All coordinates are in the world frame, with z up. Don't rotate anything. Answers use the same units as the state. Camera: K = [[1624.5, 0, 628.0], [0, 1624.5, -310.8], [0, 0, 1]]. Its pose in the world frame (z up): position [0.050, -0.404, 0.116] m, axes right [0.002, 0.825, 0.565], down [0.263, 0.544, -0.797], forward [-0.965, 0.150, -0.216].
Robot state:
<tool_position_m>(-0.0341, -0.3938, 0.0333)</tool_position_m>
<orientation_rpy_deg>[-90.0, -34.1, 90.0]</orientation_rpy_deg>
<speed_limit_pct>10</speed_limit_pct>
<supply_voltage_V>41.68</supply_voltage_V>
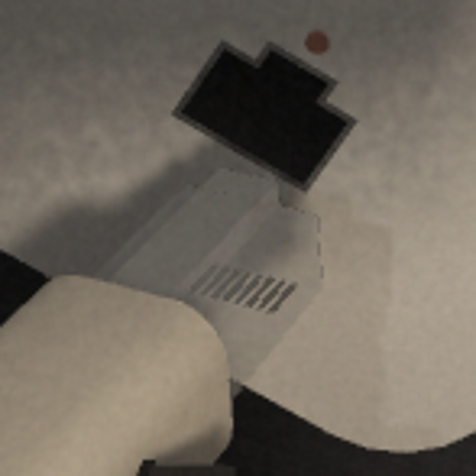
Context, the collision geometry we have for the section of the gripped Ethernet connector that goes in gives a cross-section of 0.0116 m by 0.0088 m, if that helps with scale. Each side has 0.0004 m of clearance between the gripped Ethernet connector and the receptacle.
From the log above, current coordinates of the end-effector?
(-0.0341, -0.3938, 0.0333)
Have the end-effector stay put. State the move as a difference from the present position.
(0.0000, 0.0000, 0.0000)
